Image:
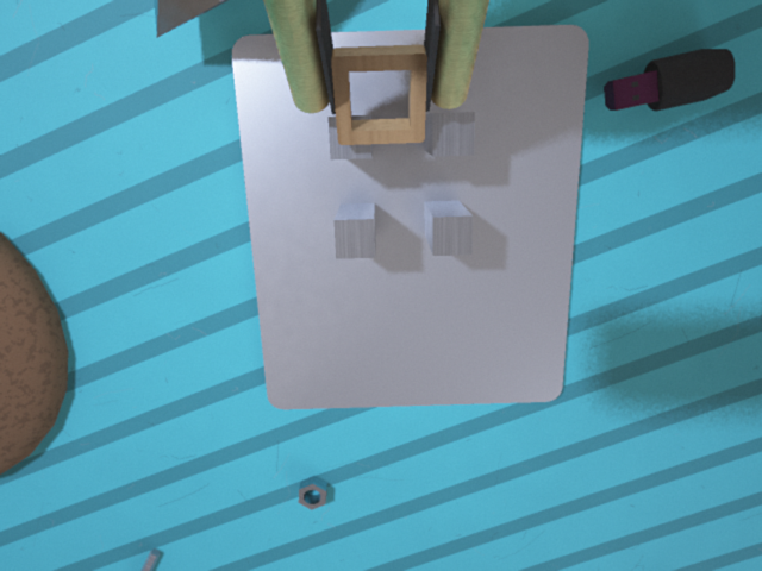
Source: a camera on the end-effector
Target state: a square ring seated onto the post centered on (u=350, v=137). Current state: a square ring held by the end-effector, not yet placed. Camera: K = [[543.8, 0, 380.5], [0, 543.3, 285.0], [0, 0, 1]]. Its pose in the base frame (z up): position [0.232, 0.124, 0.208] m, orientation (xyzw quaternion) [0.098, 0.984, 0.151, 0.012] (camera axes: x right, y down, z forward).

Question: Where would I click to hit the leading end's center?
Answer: [379, 91]

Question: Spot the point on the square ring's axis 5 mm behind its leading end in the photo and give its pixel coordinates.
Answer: [380, 100]

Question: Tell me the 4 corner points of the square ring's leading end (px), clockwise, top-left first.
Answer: [332, 47], [425, 43], [422, 130], [339, 133]

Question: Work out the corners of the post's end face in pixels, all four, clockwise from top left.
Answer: [327, 116], [370, 115], [371, 158], [330, 159]

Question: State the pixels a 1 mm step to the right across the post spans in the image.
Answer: 4.1

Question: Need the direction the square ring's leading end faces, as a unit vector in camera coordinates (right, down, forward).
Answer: [-0.03, -0.66, 0.75]

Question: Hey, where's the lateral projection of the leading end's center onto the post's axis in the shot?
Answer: [349, 138]

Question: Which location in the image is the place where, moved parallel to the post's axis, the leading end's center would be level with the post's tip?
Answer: [379, 92]

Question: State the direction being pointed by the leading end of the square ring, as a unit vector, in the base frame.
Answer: [-0.06, -0.41, -0.91]

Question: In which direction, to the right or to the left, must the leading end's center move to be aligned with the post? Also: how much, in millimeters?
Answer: Left, 7.2 mm

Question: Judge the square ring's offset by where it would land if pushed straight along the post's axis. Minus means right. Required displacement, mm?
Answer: 7.2 mm

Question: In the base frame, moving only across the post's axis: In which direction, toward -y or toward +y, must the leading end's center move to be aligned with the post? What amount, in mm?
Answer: +y, 8.9 mm

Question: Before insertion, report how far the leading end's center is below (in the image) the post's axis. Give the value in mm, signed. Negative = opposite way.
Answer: -10.5

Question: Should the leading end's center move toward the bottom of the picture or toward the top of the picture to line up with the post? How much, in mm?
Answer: Down, 10.5 mm

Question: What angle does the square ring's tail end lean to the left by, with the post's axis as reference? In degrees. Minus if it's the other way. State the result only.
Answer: -1.3

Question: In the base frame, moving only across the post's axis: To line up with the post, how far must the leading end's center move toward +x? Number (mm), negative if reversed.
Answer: 9.1

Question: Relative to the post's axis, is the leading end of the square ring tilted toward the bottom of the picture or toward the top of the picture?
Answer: Up

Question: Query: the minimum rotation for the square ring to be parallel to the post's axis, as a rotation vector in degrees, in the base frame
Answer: [24, -3, 0]
